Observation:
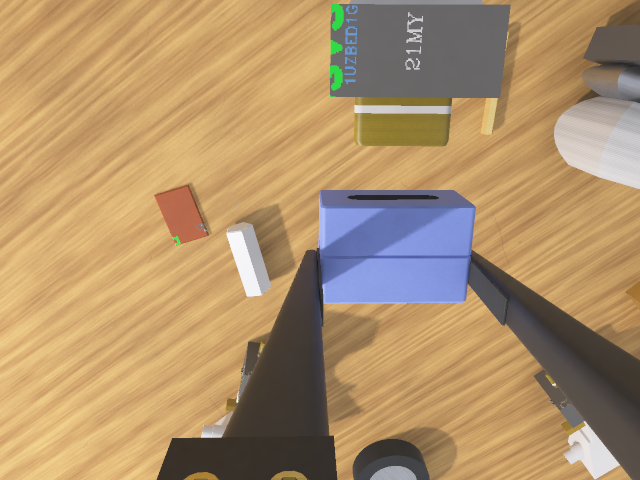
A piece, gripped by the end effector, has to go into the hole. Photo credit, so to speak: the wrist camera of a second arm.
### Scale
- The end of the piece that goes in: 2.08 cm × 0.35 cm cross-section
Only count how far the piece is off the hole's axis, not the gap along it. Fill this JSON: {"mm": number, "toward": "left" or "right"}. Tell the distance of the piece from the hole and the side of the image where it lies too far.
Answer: {"mm": 1.1, "toward": "right"}
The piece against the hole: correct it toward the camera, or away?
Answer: away
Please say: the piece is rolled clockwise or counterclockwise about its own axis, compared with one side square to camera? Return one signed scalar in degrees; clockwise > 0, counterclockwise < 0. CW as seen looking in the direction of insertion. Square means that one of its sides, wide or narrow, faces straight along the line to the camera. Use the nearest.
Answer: -8
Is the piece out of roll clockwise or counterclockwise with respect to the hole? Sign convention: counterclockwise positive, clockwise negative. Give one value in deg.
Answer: -3
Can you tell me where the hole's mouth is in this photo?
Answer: [393, 197]
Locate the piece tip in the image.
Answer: [400, 145]
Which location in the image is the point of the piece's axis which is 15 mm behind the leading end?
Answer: [404, 73]
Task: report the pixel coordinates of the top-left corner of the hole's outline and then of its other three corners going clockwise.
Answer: [347, 195], [435, 195], [440, 199], [348, 199]
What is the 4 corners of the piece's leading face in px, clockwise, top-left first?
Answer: [356, 143], [443, 144], [446, 146], [357, 145]
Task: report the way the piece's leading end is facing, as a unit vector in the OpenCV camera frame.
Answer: [-0.01, 0.95, 0.31]
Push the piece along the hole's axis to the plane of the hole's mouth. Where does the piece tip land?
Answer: [397, 202]
